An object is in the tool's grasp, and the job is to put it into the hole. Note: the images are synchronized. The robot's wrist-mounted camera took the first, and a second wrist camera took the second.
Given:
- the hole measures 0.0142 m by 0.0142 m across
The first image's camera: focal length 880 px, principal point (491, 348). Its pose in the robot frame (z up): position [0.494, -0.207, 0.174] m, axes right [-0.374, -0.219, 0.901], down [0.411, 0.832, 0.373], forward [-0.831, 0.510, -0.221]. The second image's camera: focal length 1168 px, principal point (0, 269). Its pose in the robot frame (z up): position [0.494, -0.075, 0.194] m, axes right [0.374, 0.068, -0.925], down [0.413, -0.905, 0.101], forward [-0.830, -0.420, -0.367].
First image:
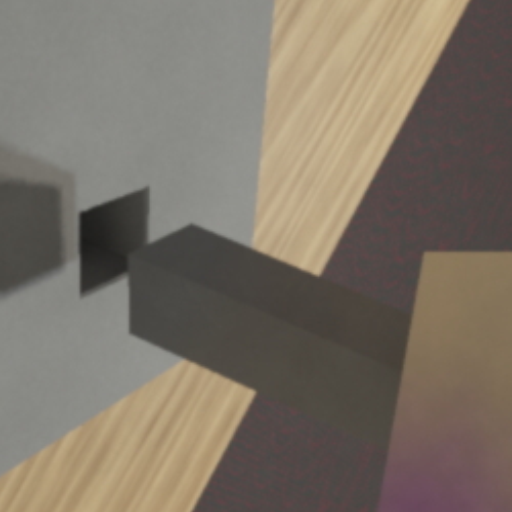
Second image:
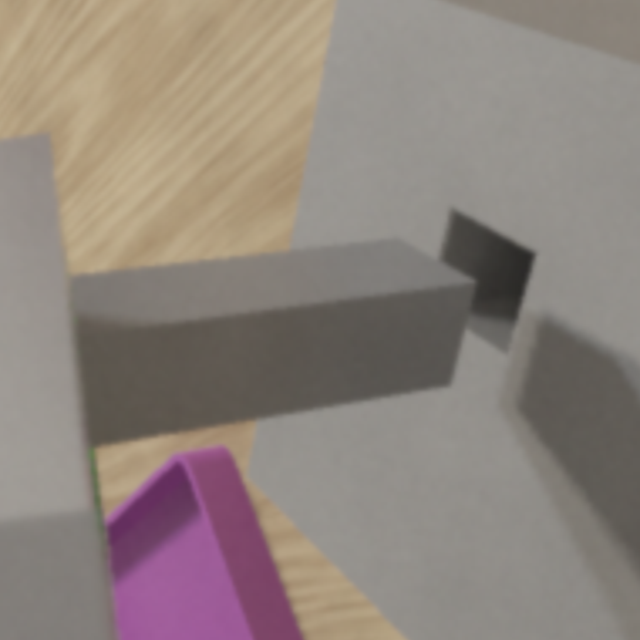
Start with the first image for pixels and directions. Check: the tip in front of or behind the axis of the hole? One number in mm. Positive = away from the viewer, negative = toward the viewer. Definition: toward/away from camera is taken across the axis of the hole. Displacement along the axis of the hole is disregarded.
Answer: -3.8
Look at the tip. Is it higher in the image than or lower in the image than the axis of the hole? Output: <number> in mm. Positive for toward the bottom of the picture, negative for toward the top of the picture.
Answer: 2.4
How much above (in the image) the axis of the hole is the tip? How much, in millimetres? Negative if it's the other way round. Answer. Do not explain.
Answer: -2.4
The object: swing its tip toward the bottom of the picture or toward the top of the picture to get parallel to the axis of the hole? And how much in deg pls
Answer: Down, 0.1°
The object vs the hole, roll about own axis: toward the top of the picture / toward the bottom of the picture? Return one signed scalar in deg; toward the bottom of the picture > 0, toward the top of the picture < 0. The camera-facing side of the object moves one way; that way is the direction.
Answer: 1.4
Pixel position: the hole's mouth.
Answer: (115, 241)
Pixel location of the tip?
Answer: (160, 277)
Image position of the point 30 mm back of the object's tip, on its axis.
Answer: (329, 350)
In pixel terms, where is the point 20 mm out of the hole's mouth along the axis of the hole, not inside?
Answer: (219, 285)
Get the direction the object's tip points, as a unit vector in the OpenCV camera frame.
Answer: [-0.90, -0.37, 0.22]
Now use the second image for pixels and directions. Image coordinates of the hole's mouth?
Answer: (478, 282)
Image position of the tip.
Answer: (424, 310)
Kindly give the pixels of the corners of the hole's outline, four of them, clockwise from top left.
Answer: (452, 211), (533, 254), (504, 356), (428, 307)
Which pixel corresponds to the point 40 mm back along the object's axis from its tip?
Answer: (137, 351)
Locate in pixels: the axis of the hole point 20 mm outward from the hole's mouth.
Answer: (352, 299)
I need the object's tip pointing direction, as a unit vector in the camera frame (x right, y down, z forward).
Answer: [0.92, -0.10, 0.37]
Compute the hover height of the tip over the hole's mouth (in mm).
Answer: 12.7 mm
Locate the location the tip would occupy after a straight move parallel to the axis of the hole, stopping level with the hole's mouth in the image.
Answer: (503, 299)
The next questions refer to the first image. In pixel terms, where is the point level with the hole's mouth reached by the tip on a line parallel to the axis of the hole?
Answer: (94, 248)
